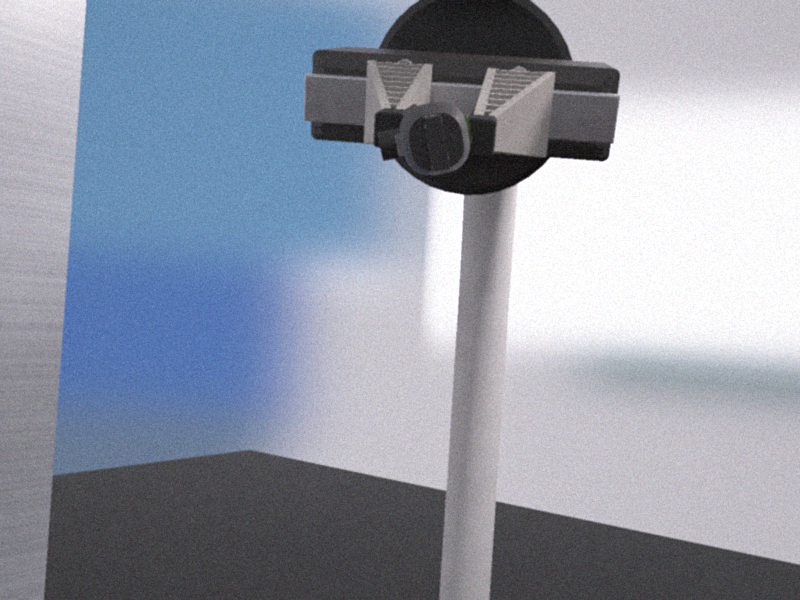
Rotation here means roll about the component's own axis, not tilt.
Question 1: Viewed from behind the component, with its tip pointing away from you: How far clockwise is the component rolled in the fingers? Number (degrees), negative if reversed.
+15
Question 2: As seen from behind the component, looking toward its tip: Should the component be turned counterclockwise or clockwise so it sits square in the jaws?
counterclockwise
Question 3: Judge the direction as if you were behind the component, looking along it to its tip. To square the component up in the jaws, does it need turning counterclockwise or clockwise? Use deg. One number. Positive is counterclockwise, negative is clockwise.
+15
